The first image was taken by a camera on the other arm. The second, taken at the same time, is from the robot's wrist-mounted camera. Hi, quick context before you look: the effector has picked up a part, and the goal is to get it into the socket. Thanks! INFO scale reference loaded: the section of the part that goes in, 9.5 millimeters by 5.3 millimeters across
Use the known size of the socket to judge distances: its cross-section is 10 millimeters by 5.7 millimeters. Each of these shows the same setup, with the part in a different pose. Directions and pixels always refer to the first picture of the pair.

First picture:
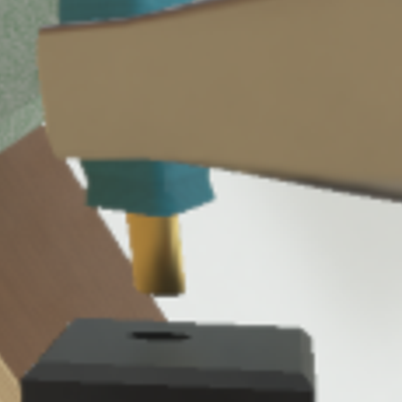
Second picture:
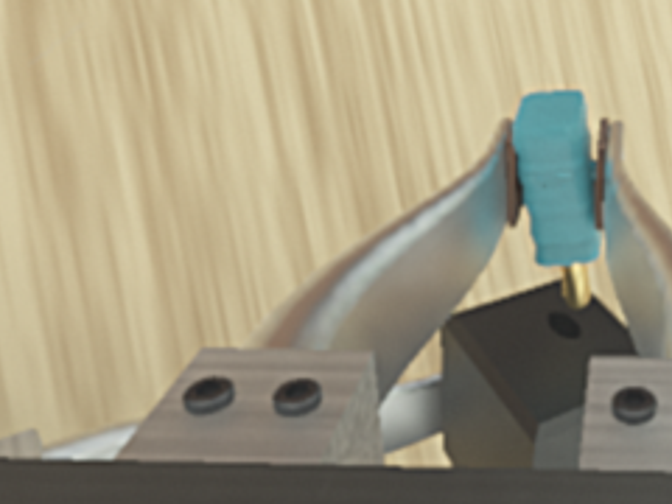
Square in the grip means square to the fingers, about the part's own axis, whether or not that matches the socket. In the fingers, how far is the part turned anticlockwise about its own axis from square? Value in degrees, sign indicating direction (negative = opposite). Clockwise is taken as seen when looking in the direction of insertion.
0
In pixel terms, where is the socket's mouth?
(159, 336)

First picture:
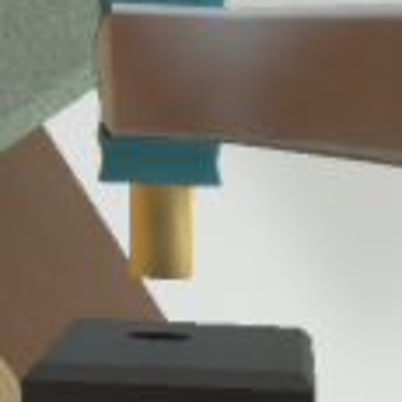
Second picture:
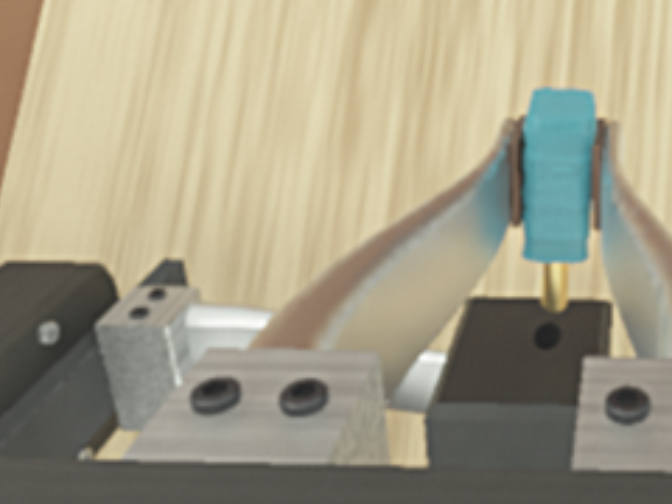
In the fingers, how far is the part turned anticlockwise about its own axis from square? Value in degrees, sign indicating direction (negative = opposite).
3
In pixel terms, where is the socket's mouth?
(159, 336)
